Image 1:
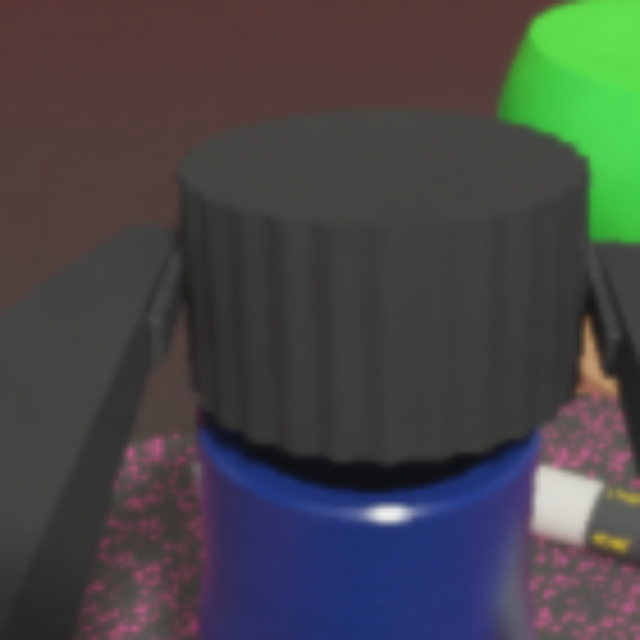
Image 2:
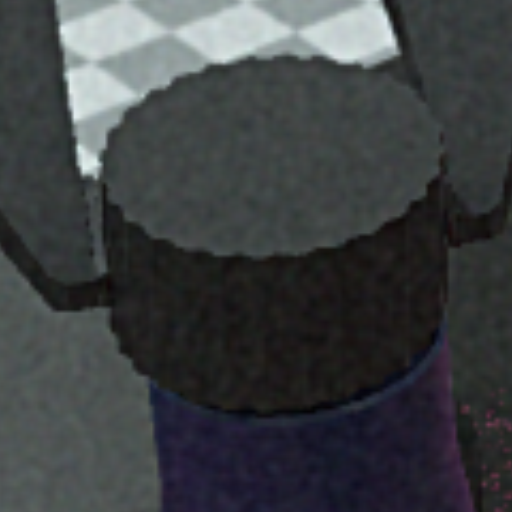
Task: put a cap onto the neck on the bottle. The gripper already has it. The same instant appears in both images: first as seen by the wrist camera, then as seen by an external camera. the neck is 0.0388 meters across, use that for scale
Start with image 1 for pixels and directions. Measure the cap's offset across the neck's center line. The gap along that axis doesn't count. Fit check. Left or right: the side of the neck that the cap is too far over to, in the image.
Right
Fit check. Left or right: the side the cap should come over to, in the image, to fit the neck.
Left
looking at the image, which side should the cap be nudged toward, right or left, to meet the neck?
left
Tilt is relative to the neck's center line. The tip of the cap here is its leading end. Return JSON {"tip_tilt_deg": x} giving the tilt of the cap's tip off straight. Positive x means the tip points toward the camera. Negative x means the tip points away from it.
{"tip_tilt_deg": 6}
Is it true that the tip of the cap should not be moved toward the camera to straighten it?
Yes
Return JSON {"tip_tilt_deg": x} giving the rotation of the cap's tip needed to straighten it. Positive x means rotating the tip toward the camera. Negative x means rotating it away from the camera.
{"tip_tilt_deg": -6}
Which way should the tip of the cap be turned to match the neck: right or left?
Left
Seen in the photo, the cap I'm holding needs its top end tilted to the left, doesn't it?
No
